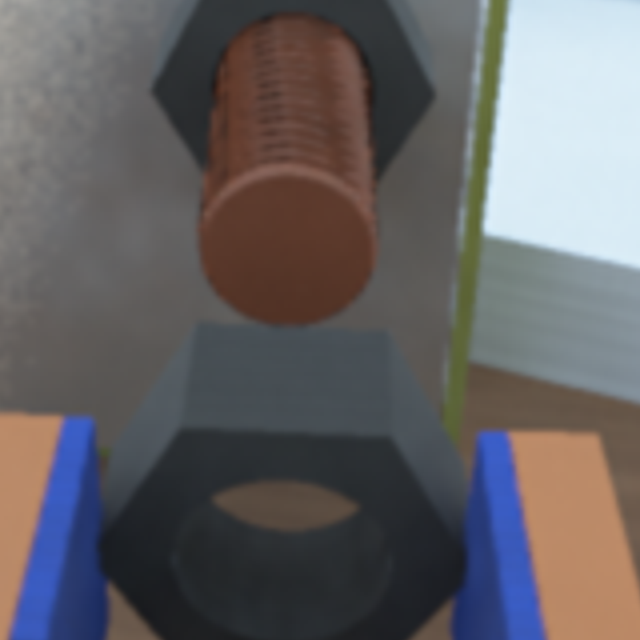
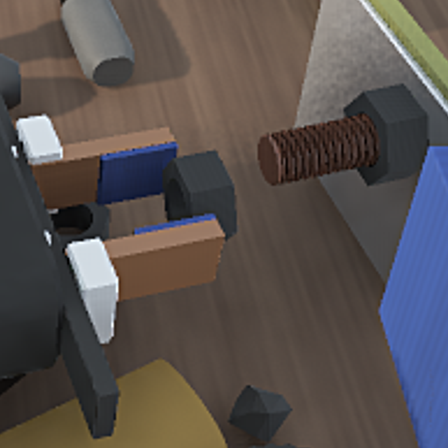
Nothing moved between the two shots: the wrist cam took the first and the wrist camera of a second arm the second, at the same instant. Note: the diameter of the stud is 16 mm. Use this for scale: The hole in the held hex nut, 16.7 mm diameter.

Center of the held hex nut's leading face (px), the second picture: [220, 196]
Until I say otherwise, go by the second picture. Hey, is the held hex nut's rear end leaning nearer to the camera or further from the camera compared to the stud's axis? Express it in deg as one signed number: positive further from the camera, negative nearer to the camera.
1
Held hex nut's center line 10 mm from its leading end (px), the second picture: [188, 203]
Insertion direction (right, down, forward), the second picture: [0.96, -0.21, 0.19]
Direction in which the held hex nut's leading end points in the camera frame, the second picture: [0.96, -0.20, 0.18]
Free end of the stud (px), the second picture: [267, 160]
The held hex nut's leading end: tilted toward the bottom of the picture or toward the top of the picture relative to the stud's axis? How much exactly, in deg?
1° down
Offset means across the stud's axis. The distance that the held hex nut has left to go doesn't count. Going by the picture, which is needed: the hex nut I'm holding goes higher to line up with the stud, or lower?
higher
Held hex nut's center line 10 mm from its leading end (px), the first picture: [283, 534]
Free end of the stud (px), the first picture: [287, 253]
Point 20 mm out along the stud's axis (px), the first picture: [283, 390]
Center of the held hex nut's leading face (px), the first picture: [288, 455]
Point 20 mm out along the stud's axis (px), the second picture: [204, 174]
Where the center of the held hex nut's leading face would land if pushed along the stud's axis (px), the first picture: [291, 359]
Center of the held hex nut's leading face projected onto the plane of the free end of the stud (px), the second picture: [263, 187]
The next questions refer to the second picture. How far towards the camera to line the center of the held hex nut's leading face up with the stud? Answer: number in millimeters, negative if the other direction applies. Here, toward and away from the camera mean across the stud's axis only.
7.9
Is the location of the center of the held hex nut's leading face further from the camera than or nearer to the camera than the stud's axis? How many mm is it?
7.9 mm further
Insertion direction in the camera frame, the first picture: [0.01, -0.68, 0.73]
